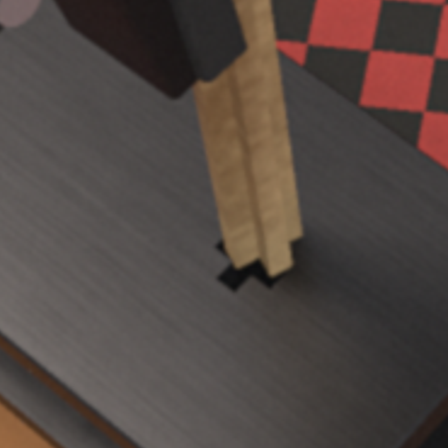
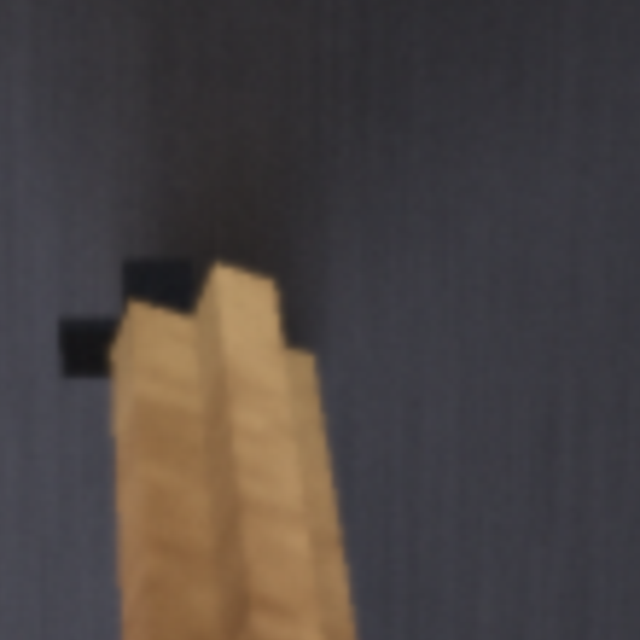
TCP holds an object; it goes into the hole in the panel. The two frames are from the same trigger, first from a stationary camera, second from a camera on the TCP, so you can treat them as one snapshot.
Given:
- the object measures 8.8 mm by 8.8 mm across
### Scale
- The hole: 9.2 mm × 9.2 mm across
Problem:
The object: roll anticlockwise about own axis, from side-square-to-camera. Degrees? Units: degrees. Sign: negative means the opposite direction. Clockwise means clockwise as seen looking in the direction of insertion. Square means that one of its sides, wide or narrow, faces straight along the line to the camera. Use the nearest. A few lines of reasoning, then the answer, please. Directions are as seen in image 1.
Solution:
Across its leading end, its midline runs from (231, 260) to (296, 227)
Square to the camera, that would run from (228, 250) to (300, 237)
So it's rolled about 19° anticlockwise
Final answer: +19

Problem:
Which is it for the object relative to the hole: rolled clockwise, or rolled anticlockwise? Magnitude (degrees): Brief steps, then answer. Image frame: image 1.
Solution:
Across its leading end, its midline runs from (231, 260) to (296, 227)
Matched to the hole, that would run from (239, 268) to (289, 218)
So it's rolled about 19° clockwise
Final answer: clockwise, 19 deg

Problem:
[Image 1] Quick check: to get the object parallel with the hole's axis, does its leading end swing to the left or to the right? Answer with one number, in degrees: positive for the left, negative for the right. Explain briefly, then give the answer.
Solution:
Leading end at (264, 243)
30 mm back along its center line: (242, 115)
If it were straight, that would be at (232, 110)
The difference has a component of 8.2 px to the right
At about 9.28 px/mm, that's 8.2 / 9.28 = 0.9 mm
Its rear end leans asin(0.9 / 30) = 2° that way, so its leading end points to the left
Final answer: -2

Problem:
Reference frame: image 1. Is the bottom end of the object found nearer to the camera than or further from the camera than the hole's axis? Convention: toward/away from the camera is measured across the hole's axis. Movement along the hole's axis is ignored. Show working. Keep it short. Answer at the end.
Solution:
Image 1: leading end at (264, 243), hole at (250, 259)
Image 2: leading end at (211, 351), hole at (157, 348)
Let g be the gap along the axis, d the offset away from image 1's camera, and s the offset to the right in image 1
s ≈ 2.0 mm
In image 1 it looks 1.4 mm out along the axis: 0.49 g + 0.87 d - 0.01 s = 1.4
In image 2 it looks 0.2 mm out along the axis: 0.41 g - 0.72 d + 0.56 s = 0.2
Solving: g = 0.3 mm, d = 1.5 mm
Final answer: further

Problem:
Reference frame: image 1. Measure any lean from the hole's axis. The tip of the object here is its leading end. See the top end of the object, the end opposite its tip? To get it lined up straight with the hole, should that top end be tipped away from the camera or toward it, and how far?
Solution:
Away from the camera, 2 degrees.

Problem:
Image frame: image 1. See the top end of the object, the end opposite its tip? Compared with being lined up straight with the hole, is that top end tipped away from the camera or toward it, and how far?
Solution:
Toward the camera, 2 degrees.
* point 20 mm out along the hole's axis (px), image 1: (229, 174)
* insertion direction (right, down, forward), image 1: [0.02, 0.51, 0.86]
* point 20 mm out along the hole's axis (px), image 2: (168, 546)
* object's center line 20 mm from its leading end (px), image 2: (232, 568)
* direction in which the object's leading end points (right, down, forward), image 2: [0.10, -0.39, 0.92]
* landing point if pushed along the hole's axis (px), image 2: (211, 348)
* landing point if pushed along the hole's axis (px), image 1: (264, 245)
